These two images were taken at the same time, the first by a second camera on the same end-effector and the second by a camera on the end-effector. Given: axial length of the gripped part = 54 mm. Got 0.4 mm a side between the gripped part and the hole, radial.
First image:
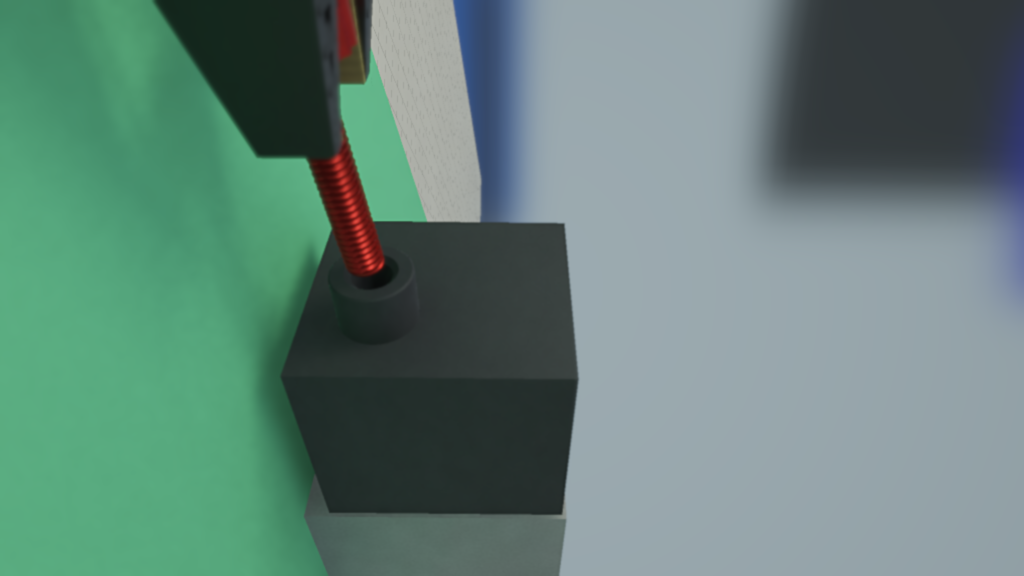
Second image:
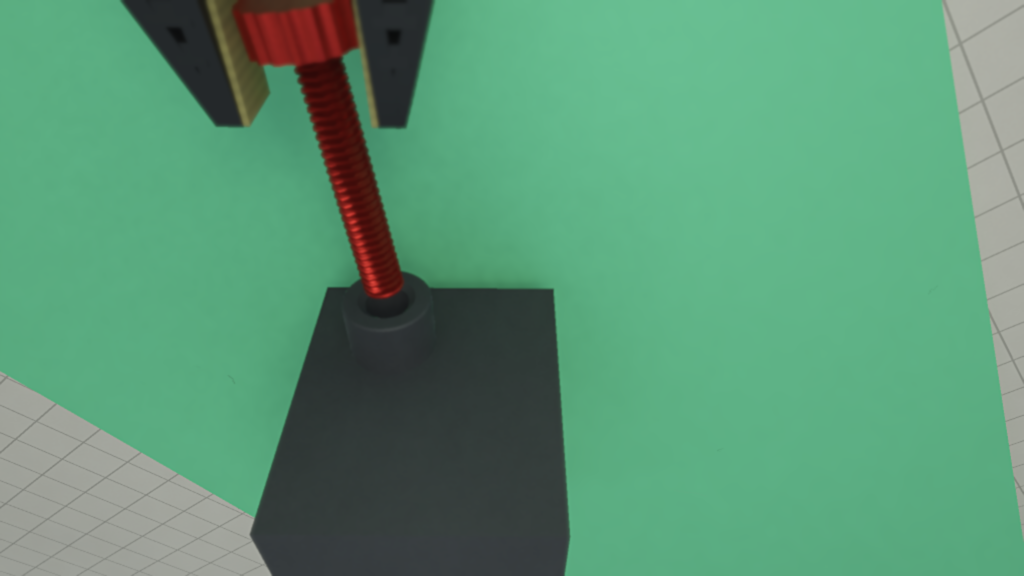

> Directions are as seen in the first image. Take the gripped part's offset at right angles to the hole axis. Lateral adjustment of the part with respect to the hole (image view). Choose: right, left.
Right

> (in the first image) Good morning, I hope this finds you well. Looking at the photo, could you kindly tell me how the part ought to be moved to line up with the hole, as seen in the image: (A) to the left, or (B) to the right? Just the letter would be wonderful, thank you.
B

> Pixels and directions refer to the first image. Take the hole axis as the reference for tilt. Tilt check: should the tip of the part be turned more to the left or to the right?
left

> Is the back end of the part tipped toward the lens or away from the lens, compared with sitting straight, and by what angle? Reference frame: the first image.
Toward the lens, 5°

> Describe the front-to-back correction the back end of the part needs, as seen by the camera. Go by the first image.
Leaning away from the camera

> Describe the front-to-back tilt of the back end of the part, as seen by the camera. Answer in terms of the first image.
Leaning toward the camera
